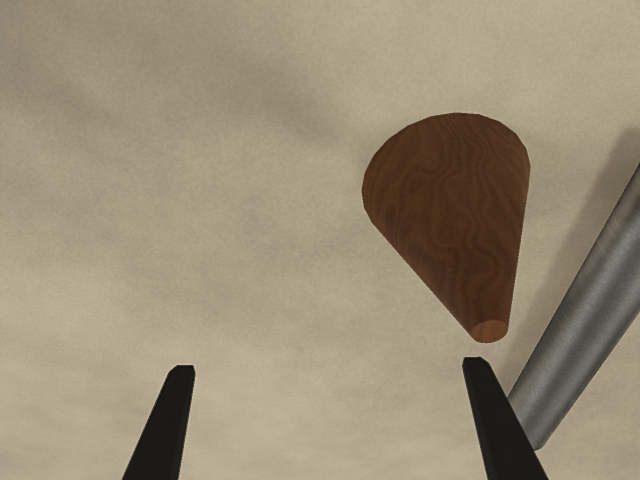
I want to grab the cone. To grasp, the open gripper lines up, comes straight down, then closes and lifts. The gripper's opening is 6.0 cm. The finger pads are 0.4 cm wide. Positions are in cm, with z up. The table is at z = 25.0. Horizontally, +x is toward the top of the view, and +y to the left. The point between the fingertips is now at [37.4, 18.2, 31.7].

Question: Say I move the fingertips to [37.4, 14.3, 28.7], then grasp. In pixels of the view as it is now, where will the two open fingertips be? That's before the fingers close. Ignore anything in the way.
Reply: [358, 272] and [584, 266]

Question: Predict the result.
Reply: It's held firmly, and lifts cleanly.

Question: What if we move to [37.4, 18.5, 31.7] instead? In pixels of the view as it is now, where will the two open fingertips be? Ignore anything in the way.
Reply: [183, 370] and [451, 362]

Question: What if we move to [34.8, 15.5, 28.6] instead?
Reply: [314, 333] and [515, 327]

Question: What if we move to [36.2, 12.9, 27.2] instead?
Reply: [401, 263] and [601, 257]
